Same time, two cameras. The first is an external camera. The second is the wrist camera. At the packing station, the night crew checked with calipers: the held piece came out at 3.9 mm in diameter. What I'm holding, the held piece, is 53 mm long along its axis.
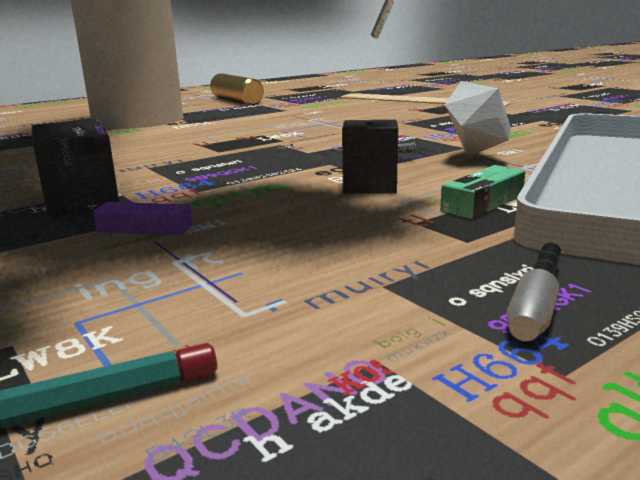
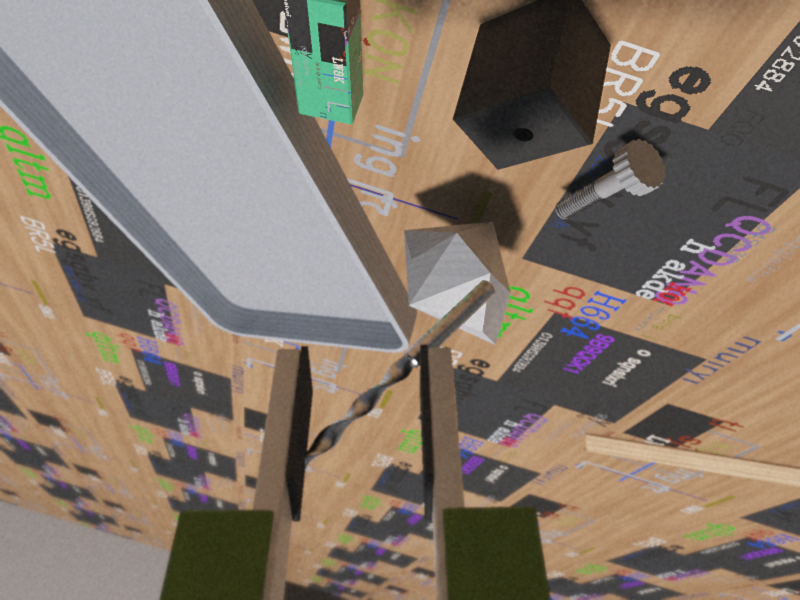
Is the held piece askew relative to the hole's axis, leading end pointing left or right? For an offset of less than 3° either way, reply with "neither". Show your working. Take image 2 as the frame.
Leading end at (489, 286)
50 mm back along its center line: (312, 452)
If it were straight, that would be at (434, 522)
The difference has a component of 135.7 px left
At about 5.43 px/mm, that's 135.7 / 5.43 = 25.0 mm
Its back end leans asin(25.0 / 50) = 30° that way, so its leading end points right
So: right

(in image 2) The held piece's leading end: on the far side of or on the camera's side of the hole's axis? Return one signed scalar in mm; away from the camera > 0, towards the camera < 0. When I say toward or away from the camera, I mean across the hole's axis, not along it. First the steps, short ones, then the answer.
Image 2: leading end at (489, 286), hole at (523, 134)
Image 1: leading end at (374, 36), hole at (369, 122)
Let g be the gap along the axis, d the offset away from image 2's camera, and s the offset to the right in image 2
s ≈ 0.4 mm
In image 2 it looks 31.4 mm out along the axis: 0.76 g + 0.64 d = 31.4
In image 1 it looks 38.1 mm out along the axis: 0.98 g + 0.14 d + 0.11 s = 38.1
Solving: g = 38.3 mm, d = 3.6 mm
So: 3.6

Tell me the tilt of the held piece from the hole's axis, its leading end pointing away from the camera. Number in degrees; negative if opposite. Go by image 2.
0
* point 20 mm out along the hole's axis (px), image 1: (369, 79)
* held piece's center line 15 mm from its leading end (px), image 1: (387, 5)
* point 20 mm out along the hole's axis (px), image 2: (506, 206)
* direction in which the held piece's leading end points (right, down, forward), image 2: [0.70, -0.63, 0.34]
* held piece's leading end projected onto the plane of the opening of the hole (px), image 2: (522, 144)
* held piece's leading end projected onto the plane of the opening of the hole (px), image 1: (373, 121)
